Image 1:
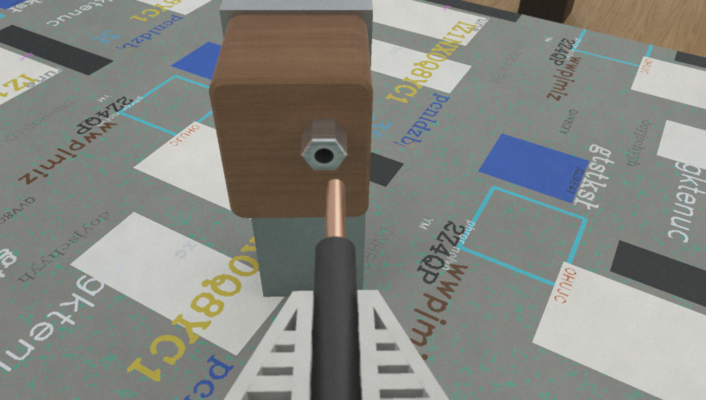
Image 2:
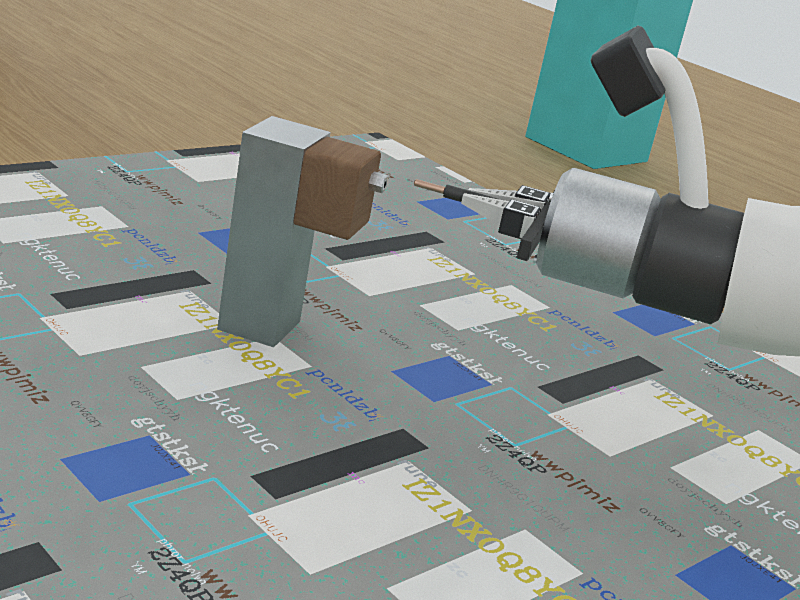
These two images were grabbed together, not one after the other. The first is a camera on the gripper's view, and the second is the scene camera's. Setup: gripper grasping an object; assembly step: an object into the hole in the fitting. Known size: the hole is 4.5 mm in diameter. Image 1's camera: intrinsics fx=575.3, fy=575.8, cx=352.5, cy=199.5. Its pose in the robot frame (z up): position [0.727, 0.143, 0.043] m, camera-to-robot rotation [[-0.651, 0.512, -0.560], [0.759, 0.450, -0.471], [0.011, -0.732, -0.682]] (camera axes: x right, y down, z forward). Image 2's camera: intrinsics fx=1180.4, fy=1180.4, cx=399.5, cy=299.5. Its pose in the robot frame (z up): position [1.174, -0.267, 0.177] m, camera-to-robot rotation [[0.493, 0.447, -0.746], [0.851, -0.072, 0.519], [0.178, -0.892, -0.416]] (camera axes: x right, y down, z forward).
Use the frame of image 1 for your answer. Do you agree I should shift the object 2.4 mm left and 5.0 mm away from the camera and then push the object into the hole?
Yes. It's already straight, so go ahead.
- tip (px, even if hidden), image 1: [335, 184]
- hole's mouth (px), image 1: [324, 155]
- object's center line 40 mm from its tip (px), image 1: [335, 356]
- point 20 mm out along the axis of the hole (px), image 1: [323, 216]
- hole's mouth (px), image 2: [385, 184]
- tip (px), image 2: [414, 182]
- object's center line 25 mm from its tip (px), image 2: [457, 194]
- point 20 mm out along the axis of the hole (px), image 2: [418, 193]
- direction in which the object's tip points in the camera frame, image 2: [-0.94, -0.28, 0.21]
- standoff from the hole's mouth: 15.7 mm
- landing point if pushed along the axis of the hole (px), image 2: [388, 174]
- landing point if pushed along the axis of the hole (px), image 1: [334, 138]
